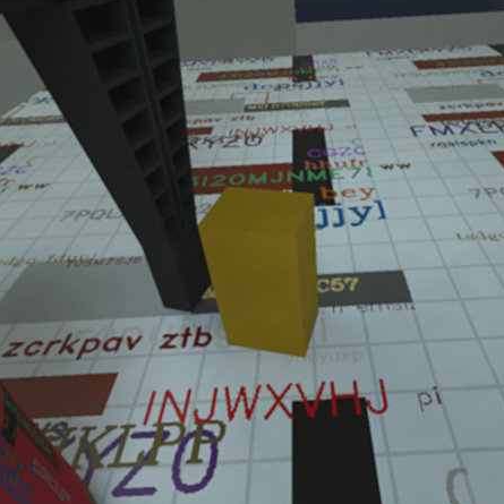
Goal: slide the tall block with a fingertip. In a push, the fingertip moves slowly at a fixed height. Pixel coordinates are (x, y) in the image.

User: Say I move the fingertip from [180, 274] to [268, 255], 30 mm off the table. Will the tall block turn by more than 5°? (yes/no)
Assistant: yes
